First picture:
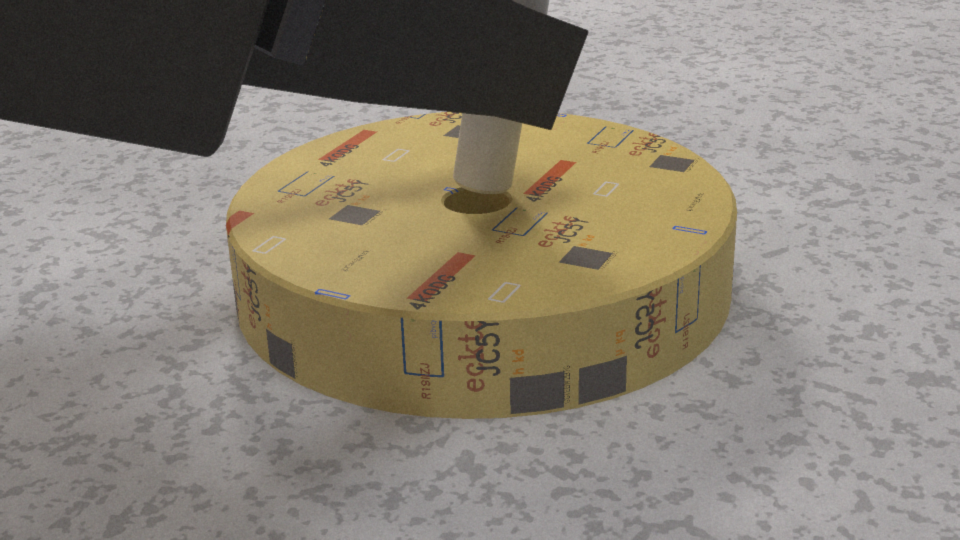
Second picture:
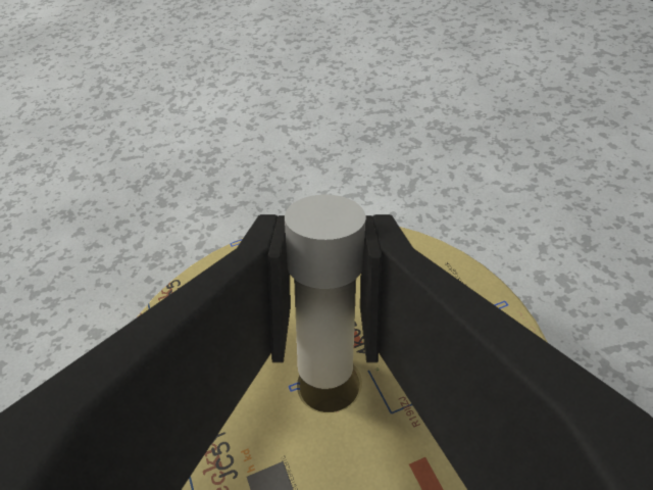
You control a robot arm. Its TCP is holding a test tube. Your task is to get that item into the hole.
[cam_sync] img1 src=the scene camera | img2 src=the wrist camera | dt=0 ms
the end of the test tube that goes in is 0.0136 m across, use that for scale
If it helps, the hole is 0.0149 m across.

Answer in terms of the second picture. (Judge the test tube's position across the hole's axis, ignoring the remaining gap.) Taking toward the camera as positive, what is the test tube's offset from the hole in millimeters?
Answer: -2.5 mm
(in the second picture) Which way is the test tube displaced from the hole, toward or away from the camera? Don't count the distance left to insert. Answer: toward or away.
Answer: away
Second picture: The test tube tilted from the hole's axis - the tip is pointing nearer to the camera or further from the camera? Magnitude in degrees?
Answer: nearer, 8.7 deg
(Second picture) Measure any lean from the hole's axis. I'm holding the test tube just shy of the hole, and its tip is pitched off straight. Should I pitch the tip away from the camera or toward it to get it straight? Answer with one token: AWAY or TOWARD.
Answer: AWAY
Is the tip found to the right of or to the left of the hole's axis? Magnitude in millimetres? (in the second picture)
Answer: left, 0.5 mm
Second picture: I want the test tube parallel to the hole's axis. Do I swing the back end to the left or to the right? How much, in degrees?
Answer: left, 5.7 deg
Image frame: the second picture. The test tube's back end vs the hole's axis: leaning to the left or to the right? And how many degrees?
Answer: right, 5.7 deg
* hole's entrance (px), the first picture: (476, 199)
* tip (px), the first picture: (481, 184)
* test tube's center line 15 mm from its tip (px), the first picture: (491, 121)
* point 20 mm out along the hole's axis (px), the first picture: (474, 115)
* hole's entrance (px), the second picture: (329, 383)
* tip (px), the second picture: (325, 369)
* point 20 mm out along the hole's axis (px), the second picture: (322, 336)
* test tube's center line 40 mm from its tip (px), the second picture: (325, 237)
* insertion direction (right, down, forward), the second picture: [0.08, 0.69, 0.72]
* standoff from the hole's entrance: 2.8 mm
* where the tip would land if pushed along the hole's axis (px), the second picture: (326, 375)
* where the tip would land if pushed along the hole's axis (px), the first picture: (482, 195)
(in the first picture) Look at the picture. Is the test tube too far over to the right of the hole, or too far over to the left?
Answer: right
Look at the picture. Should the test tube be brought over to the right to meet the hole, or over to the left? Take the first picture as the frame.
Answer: left
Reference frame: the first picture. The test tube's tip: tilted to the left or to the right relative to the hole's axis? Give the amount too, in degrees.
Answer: left, 10.0 deg
